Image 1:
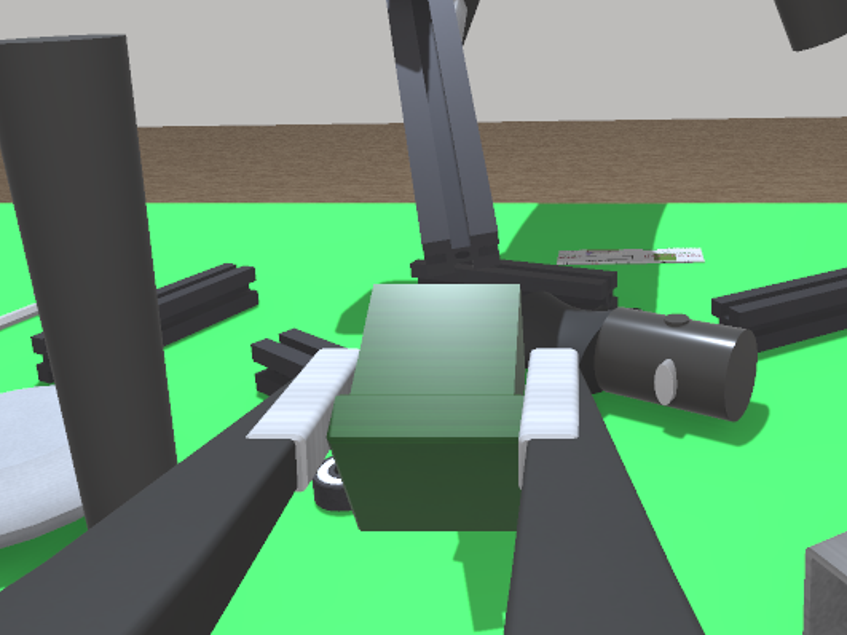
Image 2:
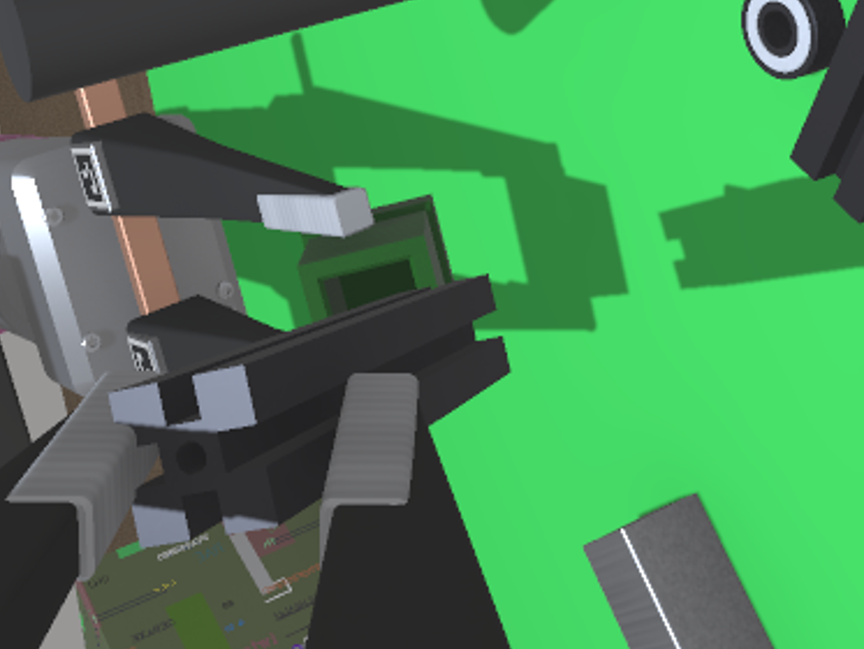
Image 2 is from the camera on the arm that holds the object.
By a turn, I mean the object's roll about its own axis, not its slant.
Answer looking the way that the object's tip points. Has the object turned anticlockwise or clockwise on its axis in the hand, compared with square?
Anticlockwise
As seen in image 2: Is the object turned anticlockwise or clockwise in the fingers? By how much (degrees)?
Anticlockwise, 14°
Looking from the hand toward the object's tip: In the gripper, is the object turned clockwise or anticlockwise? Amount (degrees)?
Anticlockwise, 14°
